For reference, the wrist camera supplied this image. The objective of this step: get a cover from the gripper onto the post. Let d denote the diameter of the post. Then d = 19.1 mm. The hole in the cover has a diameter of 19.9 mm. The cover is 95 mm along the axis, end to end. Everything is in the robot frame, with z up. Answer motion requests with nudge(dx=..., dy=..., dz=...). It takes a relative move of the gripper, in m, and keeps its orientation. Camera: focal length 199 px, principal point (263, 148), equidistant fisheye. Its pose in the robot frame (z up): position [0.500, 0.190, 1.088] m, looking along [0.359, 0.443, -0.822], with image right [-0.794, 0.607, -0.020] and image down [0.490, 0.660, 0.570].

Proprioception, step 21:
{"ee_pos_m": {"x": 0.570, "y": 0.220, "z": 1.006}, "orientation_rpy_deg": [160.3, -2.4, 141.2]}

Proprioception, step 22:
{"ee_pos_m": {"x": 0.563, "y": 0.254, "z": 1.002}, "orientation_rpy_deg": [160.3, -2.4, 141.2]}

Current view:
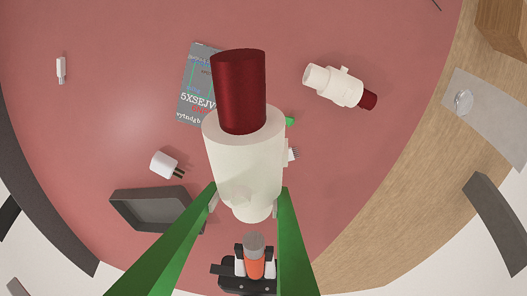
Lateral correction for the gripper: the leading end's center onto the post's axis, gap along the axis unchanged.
nudge(dx=0.000, dy=0.000, dz=0.004)
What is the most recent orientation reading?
[160.3, -2.4, 141.2]
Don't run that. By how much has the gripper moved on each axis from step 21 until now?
{"x": -0.007, "y": 0.034, "z": -0.004}
